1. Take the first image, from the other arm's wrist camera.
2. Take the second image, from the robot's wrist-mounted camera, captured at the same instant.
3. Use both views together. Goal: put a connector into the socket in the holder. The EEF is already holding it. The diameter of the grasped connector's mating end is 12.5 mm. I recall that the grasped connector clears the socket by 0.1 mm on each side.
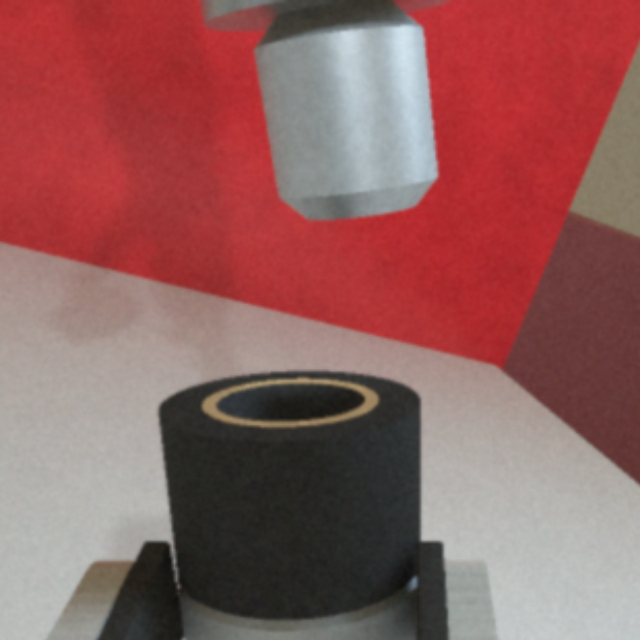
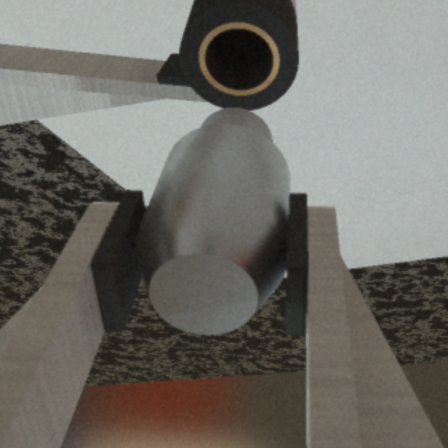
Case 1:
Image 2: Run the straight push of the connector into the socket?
No. Swing the connector's rear end 2.6° to the right and 6.1° further from the camera, pivoting on its tip. Move the connector 1 mm to the left and 6 mm nearer to the camera. Then push it straight in.
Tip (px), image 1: (361, 211)
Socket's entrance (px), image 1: (291, 401)
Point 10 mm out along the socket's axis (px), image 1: (284, 281)
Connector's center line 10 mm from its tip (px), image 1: (342, 71)
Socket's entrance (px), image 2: (239, 60)
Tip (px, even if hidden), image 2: (236, 136)
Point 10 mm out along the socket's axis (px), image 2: (235, 87)
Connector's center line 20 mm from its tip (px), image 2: (222, 203)
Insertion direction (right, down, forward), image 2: [-0.01, -0.60, 0.80]
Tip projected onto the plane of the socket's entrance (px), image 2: (241, 90)
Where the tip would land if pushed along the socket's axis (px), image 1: (366, 399)
